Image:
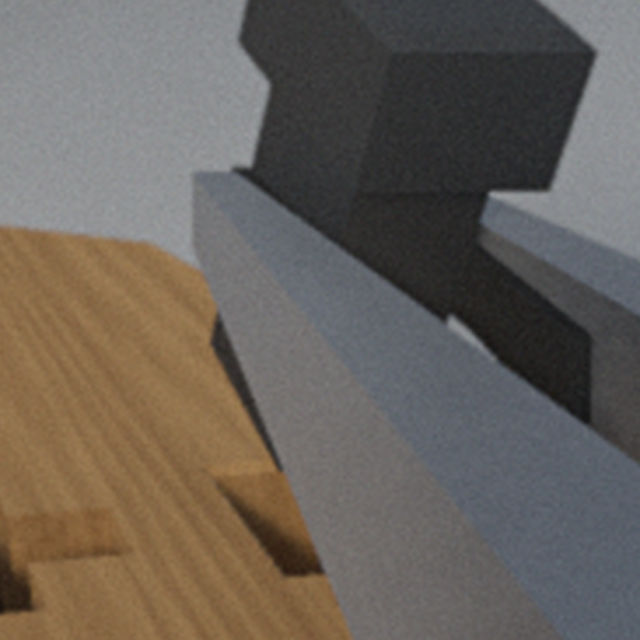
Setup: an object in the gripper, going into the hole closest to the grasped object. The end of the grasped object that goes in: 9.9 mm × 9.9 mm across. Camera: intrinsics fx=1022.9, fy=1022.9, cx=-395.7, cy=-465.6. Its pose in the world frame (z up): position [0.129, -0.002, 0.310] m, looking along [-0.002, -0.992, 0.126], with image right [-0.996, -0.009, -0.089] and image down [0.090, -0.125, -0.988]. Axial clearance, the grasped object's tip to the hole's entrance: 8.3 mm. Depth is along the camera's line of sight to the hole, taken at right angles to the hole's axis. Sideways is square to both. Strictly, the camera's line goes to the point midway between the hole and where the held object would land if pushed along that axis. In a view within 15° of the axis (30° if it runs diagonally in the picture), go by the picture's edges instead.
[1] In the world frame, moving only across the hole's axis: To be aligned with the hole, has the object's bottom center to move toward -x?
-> no

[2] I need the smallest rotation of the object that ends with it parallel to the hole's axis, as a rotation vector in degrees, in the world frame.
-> [24, 5, 0]

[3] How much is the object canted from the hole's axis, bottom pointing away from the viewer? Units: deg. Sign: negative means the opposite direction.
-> 19

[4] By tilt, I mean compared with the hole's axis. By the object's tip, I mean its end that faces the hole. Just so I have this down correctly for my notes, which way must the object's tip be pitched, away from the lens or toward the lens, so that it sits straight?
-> Toward

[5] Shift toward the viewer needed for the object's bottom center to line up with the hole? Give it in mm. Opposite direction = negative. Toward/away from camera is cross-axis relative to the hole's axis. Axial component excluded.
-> 0

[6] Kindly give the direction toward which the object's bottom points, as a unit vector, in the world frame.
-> [0.09, -0.41, -0.91]

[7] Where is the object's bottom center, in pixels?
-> [299, 404]

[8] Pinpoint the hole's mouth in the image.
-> [306, 512]

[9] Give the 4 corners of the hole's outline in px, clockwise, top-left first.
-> [210, 470], [324, 460], [413, 559], [285, 571]

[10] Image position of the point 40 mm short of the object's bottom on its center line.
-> [404, 24]

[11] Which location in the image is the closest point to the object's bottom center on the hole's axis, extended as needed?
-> [289, 405]

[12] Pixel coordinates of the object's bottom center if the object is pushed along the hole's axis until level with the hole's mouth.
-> [316, 511]
